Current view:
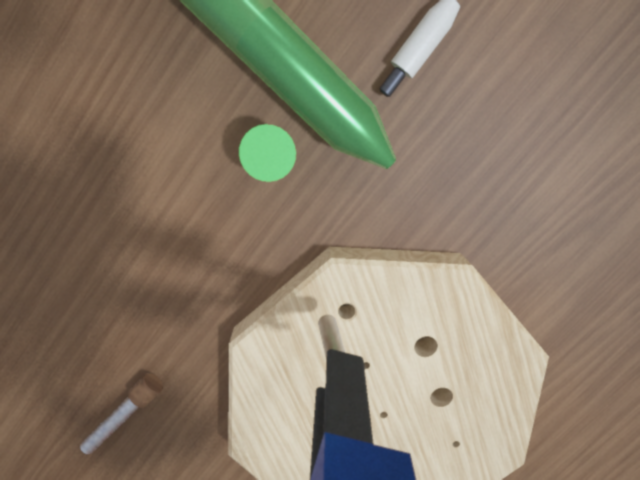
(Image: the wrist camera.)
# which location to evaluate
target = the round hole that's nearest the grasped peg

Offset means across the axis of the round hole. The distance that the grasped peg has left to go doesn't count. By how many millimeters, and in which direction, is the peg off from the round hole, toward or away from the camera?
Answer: 4.2 mm toward the camera
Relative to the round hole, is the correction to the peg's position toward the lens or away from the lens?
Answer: Away from the lens
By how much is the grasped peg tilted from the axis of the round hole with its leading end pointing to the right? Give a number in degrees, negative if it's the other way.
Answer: -5
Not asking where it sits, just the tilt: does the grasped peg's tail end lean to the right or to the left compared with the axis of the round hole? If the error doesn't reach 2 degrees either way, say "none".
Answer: Right
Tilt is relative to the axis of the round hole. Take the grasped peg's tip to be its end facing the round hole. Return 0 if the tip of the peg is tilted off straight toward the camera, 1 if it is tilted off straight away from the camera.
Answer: 0
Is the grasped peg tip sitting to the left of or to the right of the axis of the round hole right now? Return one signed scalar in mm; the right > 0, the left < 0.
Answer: -8.4
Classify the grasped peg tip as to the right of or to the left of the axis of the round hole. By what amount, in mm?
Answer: Left, 8.4 mm
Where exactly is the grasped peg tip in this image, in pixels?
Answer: (327, 322)
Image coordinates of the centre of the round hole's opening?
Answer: (346, 312)
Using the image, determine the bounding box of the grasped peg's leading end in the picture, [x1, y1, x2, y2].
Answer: [318, 314, 336, 330]
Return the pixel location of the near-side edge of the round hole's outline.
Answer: (345, 304)
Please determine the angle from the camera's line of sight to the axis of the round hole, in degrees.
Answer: 26 degrees
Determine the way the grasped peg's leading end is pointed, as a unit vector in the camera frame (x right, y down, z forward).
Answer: [-0.12, -0.37, 0.92]
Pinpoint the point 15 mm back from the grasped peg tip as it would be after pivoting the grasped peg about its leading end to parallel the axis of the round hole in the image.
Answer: (328, 342)
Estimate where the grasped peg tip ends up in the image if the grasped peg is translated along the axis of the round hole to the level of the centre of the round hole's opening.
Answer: (325, 305)
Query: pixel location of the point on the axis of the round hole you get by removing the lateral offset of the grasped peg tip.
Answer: (349, 329)
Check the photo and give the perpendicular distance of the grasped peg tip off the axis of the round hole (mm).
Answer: 9.4 mm
